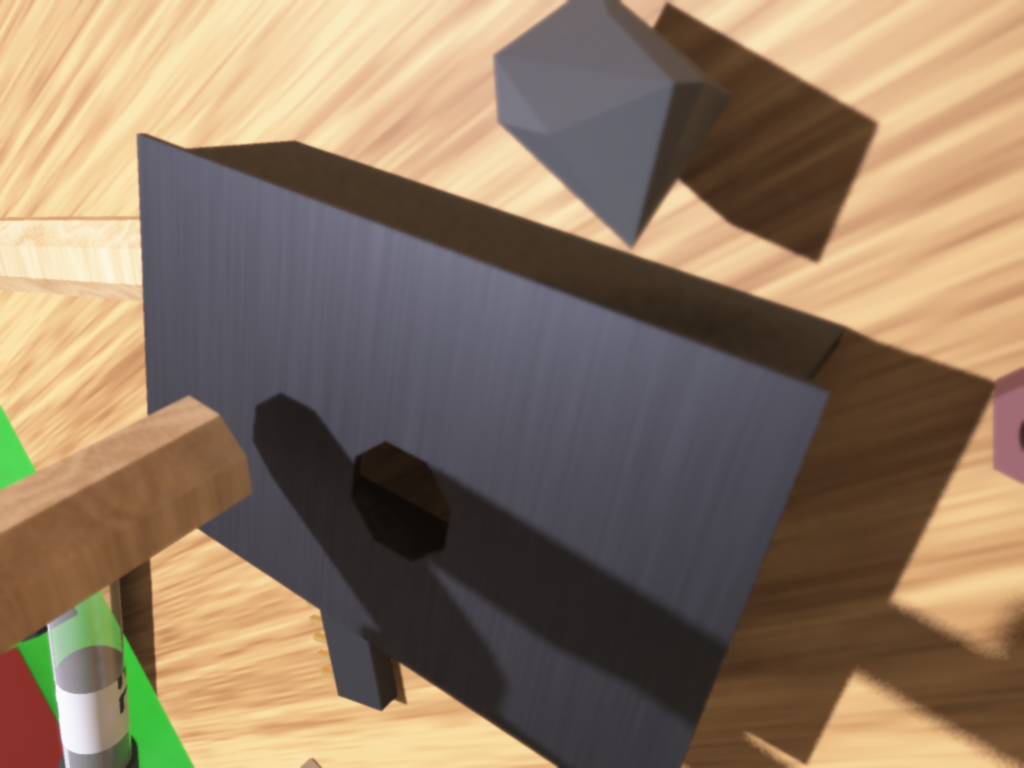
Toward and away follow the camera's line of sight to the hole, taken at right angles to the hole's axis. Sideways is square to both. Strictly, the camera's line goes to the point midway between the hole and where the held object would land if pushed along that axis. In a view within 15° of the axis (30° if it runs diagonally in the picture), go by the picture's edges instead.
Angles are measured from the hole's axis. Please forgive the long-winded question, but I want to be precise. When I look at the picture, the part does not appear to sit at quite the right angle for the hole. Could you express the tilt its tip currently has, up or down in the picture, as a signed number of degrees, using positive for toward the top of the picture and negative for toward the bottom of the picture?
+5°
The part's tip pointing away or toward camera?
toward
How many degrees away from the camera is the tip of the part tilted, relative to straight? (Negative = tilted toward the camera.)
-9°
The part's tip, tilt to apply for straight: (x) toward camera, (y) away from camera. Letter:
y
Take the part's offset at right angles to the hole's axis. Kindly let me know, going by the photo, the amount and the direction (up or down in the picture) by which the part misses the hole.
Up, 21.3 mm
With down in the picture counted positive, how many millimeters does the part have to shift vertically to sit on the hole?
21.3 mm
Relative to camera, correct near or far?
Near
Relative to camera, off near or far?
Far
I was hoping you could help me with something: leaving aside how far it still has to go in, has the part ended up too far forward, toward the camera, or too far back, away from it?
back
